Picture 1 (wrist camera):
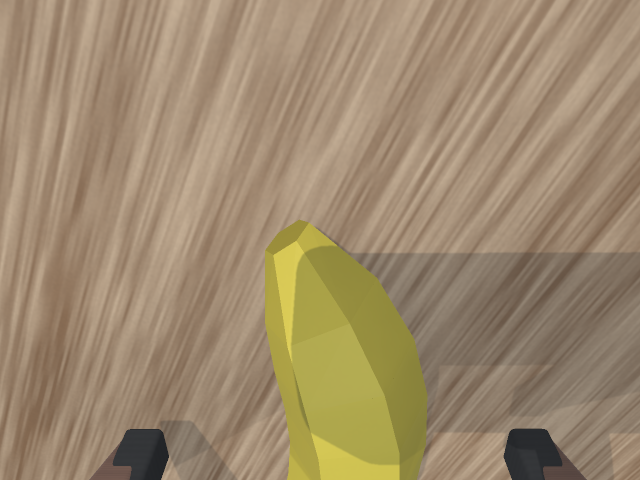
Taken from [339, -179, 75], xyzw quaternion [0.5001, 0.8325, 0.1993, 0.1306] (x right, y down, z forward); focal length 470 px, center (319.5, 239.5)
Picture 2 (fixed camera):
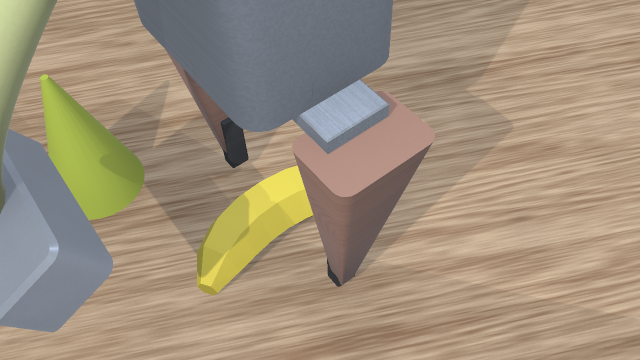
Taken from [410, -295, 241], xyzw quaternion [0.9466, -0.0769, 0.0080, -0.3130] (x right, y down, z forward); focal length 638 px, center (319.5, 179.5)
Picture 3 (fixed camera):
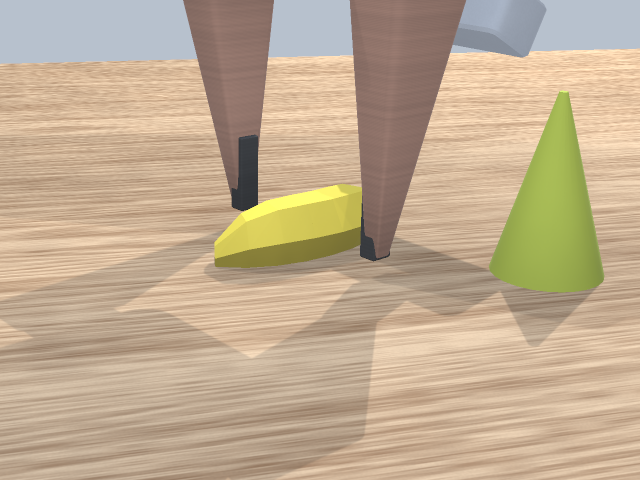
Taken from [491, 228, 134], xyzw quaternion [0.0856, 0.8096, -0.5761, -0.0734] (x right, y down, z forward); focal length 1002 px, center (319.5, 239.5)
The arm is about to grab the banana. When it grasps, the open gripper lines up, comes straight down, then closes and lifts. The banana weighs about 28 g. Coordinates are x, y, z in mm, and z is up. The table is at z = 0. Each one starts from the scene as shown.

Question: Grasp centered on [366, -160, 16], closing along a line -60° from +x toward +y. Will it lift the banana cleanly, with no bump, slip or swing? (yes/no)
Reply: no

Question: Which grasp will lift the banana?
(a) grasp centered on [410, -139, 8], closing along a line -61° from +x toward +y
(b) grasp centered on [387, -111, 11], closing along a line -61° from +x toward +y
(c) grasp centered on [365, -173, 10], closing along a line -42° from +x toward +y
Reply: (a)

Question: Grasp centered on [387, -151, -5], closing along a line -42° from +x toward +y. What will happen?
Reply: A finger hits the table on the way in.

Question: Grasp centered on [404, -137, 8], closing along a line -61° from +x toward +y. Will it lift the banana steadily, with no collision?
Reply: Yes.

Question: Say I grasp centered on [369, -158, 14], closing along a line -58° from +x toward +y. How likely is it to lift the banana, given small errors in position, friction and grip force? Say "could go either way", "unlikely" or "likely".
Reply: unlikely
